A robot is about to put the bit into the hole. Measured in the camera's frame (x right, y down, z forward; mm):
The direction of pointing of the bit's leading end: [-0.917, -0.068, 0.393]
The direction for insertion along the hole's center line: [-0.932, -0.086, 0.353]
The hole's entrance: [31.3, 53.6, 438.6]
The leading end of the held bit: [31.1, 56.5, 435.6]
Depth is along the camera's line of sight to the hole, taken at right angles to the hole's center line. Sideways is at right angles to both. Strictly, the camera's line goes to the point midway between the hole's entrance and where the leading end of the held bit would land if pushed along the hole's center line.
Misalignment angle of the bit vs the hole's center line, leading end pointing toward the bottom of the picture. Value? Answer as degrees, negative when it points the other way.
+1

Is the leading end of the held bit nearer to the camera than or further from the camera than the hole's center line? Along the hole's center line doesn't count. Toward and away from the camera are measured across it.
nearer

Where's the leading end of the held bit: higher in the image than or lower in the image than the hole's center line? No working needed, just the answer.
lower

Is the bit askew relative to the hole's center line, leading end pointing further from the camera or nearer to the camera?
further
